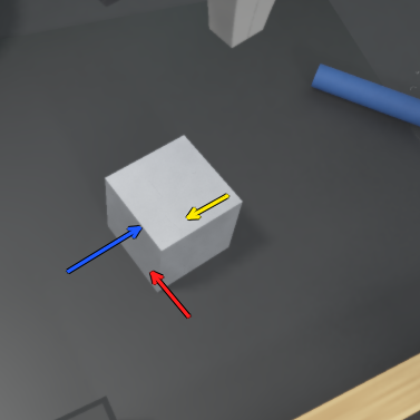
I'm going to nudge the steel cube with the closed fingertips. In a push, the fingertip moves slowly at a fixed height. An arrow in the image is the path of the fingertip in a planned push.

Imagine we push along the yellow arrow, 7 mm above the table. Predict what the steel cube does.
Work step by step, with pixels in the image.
The push goes from (227, 196) to (188, 217).
In the image, it goes mostly left.
The center of mass is at (170, 214). Projected to the push's height, it's at (168, 230).
The push's line passes through the center of mass.
Pushing left, through the center of mass, slides it with almost no turn.
Answer: It slides along with almost no turn.
